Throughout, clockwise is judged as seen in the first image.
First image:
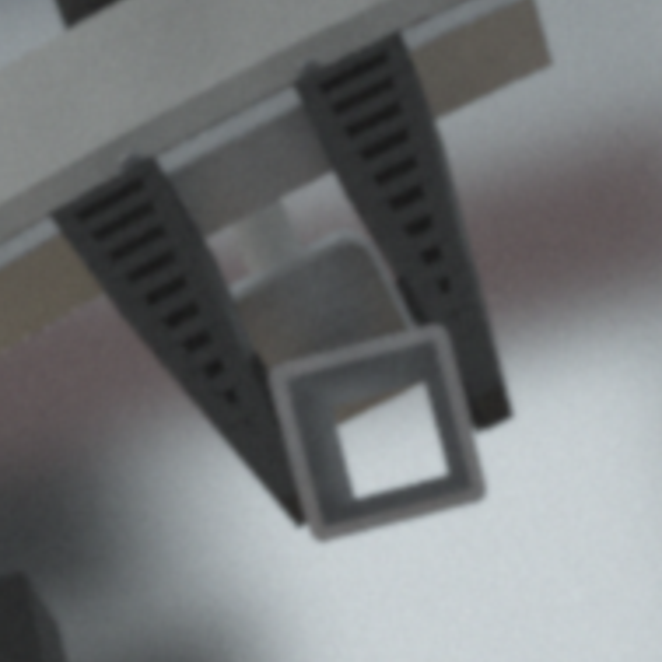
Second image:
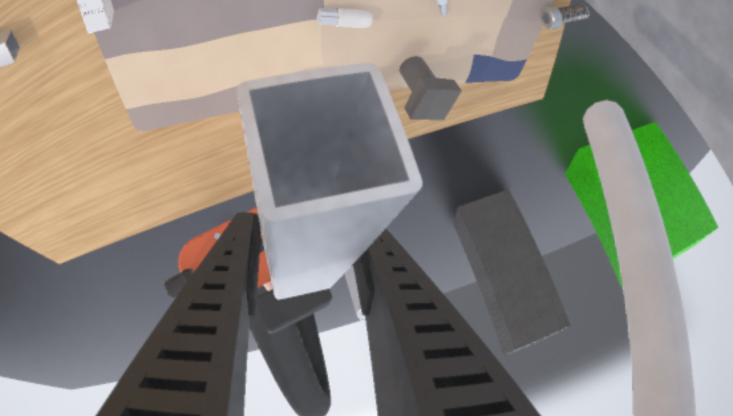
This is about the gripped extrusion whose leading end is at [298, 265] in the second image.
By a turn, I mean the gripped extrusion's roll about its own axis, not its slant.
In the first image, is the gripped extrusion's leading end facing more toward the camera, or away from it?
Toward

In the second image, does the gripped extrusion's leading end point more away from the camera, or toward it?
Away

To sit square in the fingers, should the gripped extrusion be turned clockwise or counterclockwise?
Counterclockwise
